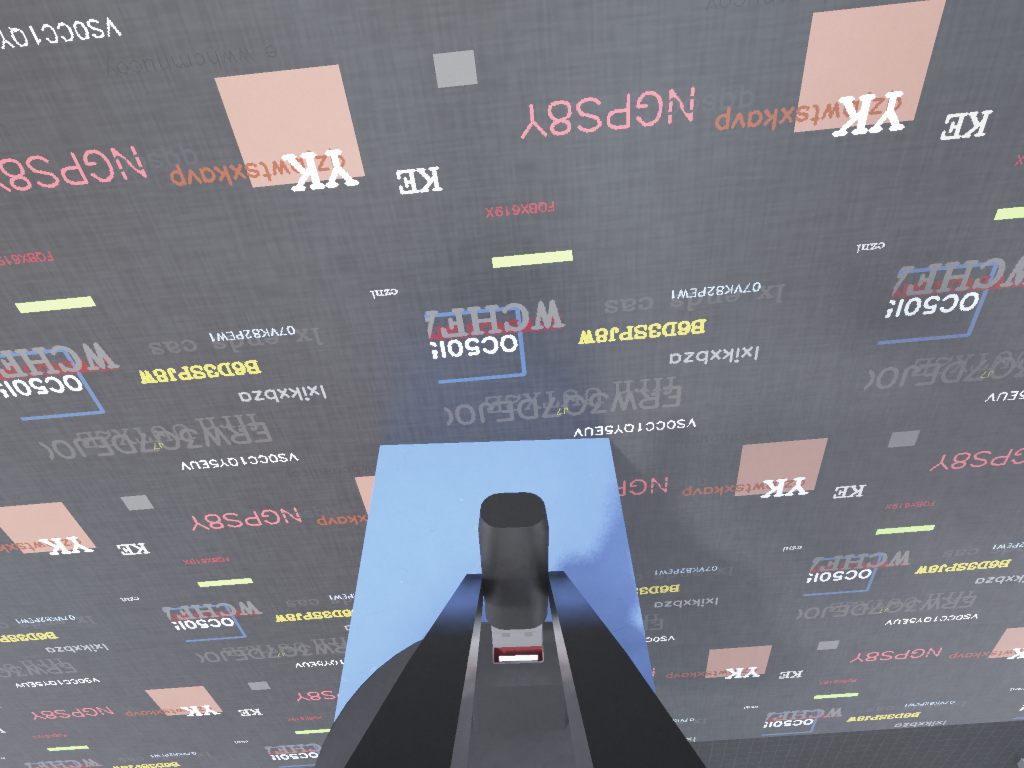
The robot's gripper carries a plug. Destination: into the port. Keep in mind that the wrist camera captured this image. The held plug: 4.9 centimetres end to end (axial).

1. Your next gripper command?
It's lined up and straight, so guide it straight in.
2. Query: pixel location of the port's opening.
(518, 653)
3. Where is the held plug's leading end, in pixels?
(517, 638)
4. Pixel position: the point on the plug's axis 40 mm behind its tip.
(513, 536)
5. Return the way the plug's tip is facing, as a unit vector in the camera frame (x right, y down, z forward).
[0.02, 0.76, 0.64]
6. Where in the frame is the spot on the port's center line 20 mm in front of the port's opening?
(516, 608)
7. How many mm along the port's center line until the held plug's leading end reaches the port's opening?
6.8 mm
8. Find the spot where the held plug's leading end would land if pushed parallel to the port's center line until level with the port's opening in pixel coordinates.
(517, 653)
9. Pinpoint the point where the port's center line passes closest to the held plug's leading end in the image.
(517, 638)
